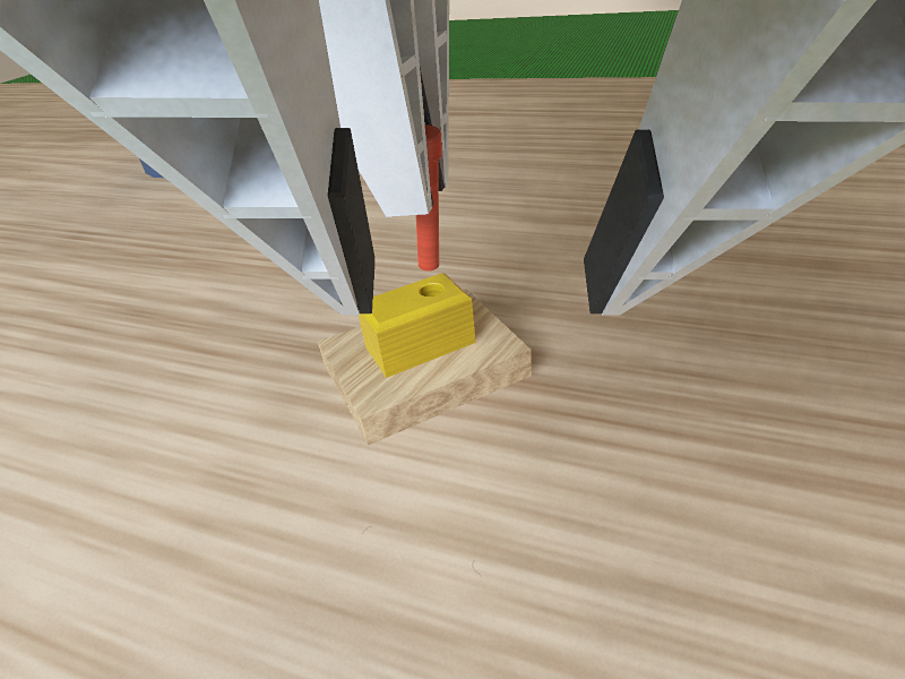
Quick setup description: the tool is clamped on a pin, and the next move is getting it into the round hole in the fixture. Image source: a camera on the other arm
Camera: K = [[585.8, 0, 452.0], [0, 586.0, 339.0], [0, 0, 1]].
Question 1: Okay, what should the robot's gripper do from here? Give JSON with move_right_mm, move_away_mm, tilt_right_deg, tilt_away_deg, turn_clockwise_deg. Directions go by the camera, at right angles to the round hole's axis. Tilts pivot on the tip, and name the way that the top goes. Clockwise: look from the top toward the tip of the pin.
{"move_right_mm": -0.3, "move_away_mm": 2.6, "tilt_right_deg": -5, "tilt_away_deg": 8, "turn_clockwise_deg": 0}
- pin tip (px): (428, 264)
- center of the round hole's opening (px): (431, 289)
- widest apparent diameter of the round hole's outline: 24 px
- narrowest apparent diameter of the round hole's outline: 12 px
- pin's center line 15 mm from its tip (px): (427, 224)
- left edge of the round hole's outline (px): (419, 291)
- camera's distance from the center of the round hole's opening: 19.8 cm
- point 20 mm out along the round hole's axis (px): (423, 236)
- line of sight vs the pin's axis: 53°
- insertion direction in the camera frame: [0.10, 0.79, 0.60]
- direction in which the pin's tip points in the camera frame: [-0.01, 0.72, 0.70]
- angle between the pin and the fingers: 14°
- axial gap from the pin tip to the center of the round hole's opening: 11 mm
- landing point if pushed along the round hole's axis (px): (432, 293)
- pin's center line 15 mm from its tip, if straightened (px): (422, 221)
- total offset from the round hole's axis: 3 mm
